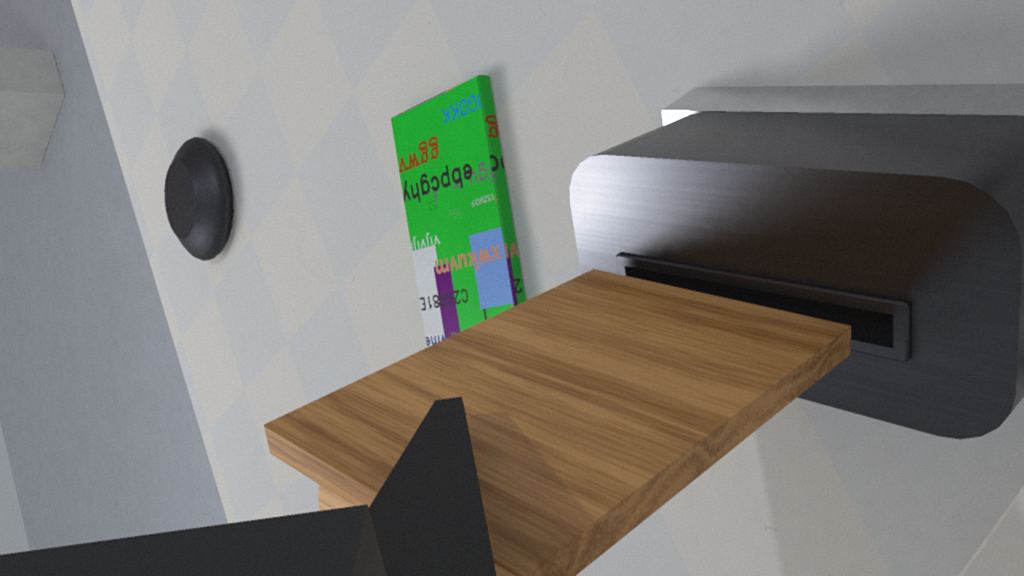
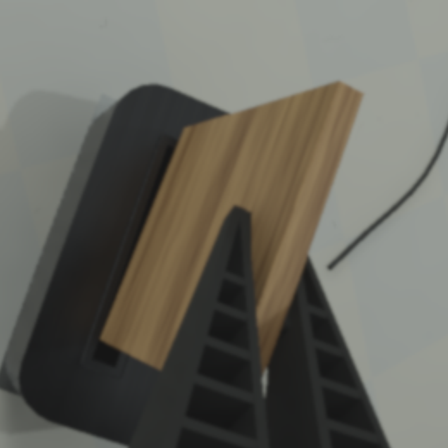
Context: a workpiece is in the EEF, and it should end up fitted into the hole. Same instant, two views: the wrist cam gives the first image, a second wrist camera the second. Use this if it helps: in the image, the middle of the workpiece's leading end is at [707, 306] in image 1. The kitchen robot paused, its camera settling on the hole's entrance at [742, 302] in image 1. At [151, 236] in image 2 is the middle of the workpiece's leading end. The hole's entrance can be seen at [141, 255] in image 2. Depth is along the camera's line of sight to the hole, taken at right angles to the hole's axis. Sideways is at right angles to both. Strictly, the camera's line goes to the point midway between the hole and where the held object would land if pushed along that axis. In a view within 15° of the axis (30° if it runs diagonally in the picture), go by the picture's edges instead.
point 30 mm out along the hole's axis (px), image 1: [645, 369]
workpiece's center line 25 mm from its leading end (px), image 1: [627, 354]
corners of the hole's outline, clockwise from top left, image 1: [624, 265], [893, 314], [893, 348], [627, 292]
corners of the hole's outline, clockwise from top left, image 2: [167, 144], [189, 154], [115, 367], [91, 359]
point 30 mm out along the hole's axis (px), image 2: [174, 254]
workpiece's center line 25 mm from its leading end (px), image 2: [185, 237]
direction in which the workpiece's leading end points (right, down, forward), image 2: [-0.41, 0.17, 0.90]
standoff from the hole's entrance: 0.004 m
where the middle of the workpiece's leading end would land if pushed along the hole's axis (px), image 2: [147, 236]
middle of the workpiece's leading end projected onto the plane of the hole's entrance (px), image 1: [720, 298]

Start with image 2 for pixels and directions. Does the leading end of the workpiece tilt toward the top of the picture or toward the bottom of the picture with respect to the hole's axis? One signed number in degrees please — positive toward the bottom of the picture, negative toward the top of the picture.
-2.4

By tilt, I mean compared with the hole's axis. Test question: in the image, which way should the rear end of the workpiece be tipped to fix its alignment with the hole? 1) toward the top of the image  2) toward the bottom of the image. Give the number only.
1

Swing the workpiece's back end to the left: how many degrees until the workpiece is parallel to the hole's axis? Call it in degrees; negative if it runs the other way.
2.8

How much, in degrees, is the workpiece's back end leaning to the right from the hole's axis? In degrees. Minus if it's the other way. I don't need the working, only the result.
2.8

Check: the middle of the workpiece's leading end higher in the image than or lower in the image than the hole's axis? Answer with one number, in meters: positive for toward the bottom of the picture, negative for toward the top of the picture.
-0.005

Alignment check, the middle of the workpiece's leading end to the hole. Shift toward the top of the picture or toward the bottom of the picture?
down

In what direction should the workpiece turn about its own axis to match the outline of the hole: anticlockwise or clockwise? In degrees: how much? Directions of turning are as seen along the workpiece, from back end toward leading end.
anticlockwise, 2.0°

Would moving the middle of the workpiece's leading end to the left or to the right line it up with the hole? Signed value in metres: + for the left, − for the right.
0.002

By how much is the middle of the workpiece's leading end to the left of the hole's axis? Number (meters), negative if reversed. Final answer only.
-0.002

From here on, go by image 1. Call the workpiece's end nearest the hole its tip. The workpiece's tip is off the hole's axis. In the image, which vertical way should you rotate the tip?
Up
